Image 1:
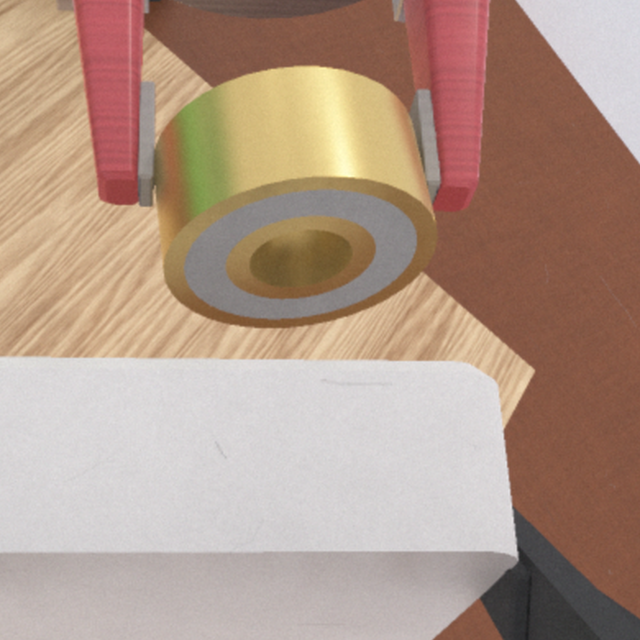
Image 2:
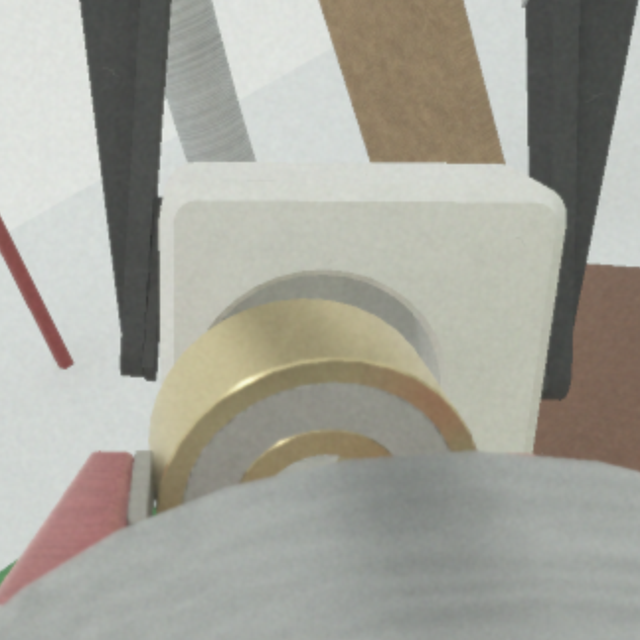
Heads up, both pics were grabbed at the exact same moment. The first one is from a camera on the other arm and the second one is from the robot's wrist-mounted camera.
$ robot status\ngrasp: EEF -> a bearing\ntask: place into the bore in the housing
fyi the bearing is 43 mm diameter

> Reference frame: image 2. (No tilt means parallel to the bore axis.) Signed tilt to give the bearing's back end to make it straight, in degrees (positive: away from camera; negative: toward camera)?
-6°
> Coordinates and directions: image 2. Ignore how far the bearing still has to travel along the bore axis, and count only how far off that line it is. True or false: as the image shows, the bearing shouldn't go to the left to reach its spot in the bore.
True
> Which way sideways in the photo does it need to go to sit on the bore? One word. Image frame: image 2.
right
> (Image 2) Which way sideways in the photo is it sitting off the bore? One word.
left
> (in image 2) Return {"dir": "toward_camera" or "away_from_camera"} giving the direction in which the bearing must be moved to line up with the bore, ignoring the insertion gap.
{"dir": "away_from_camera"}
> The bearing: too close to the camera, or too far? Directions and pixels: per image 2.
Too close
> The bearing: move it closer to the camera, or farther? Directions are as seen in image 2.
Farther
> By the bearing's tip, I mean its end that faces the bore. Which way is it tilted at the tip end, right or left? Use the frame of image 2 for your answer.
left
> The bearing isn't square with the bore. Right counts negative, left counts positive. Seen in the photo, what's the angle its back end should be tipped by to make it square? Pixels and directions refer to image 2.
4°
